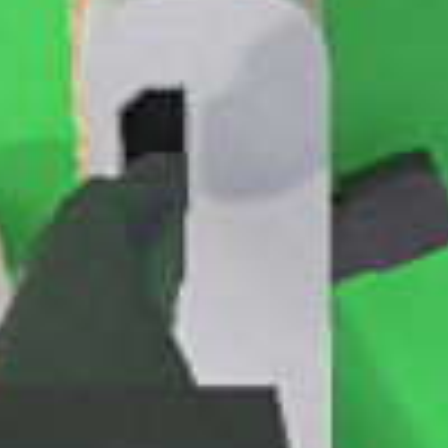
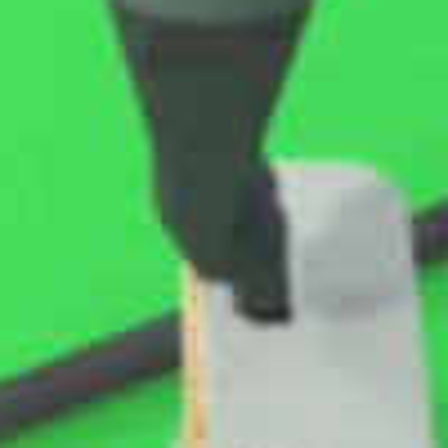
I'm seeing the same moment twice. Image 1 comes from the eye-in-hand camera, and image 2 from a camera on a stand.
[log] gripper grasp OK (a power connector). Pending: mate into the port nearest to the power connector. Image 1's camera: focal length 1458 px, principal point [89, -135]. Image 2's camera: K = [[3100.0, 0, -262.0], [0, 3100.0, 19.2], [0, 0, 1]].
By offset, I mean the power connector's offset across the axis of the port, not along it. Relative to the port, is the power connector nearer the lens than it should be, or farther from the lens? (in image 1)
Farther
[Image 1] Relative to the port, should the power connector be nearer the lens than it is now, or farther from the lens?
Nearer
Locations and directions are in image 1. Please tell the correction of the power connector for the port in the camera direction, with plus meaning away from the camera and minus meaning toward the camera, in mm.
-4.4 mm
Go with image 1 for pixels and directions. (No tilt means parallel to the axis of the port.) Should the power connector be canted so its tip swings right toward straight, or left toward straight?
Left
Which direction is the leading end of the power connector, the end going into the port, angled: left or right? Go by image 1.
right
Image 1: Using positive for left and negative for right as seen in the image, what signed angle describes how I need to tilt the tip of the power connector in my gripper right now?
22°
